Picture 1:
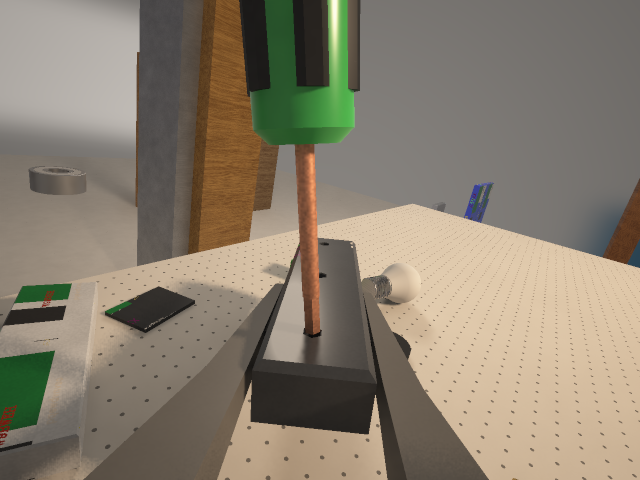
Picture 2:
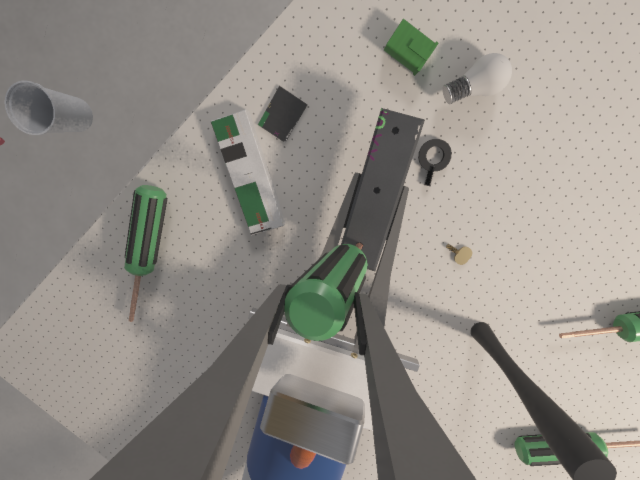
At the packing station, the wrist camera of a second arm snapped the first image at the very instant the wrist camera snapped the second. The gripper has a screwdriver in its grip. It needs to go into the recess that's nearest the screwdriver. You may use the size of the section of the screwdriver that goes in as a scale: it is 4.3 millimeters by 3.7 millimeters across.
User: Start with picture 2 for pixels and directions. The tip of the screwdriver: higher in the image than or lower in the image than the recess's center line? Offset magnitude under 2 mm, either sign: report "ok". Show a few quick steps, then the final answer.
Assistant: Tip at (359, 245), recess at (359, 245)
Gap along the axis ≈ 0.4 mm
Pushed straight in, it lands at (359, 245)
Its miss has a component of 0.0 px toward the top of the picture
Scale that way ≈ 1.47 px/mm
Offset = 0.0 / 1.47 = 0.0 mm
Answer: ok

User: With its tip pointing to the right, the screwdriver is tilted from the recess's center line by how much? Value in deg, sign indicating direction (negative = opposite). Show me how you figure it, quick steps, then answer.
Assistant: Tip at (359, 245)
50 mm back along its center line: (346, 264)
If it were straight, that would be at (357, 268)
The difference has a component of 11.2 px to the left
At about 1.94 px/mm, that's 11.2 / 1.94 = 5.8 mm
Its back end leans asin(5.8 / 50) = 7° that way, so its tip points to the right
Answer: 7

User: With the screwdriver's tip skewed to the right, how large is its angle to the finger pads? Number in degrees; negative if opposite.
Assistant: 12

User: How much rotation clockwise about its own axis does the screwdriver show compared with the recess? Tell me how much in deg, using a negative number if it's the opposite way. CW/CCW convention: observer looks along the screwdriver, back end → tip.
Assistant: -9

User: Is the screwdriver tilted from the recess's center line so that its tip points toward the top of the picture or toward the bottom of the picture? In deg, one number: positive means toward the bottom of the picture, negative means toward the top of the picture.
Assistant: 2

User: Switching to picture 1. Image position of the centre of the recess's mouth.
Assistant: (312, 332)

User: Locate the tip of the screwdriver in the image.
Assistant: (312, 330)

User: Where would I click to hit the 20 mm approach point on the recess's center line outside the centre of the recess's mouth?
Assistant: (319, 259)

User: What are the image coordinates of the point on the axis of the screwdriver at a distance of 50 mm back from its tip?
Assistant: (303, 126)

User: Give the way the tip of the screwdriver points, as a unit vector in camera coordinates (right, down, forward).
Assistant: [0.03, 0.96, 0.29]

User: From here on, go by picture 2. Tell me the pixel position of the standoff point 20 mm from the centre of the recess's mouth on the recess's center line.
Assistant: (358, 253)

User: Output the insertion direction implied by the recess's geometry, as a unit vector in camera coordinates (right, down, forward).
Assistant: [0.13, -0.21, 0.97]

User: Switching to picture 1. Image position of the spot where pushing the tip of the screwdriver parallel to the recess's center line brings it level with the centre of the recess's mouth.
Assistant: (312, 332)
